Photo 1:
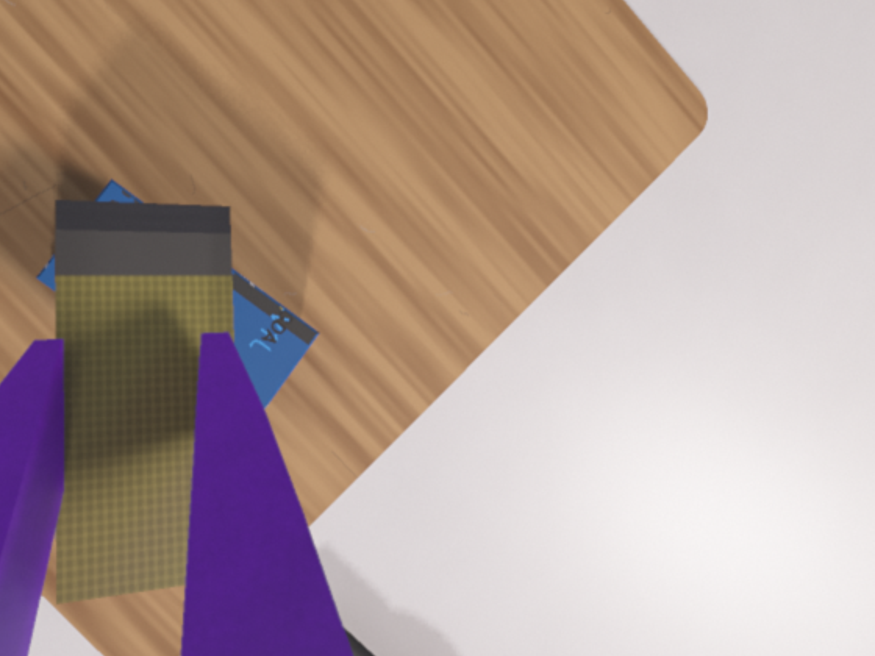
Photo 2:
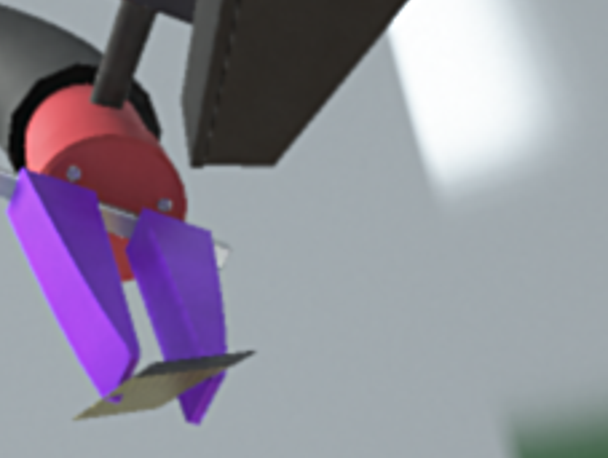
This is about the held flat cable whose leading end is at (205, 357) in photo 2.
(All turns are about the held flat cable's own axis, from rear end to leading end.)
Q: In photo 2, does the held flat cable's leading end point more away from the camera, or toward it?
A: toward

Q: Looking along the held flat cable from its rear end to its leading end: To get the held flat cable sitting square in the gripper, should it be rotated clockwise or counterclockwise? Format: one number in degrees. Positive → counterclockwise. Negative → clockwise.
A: 22
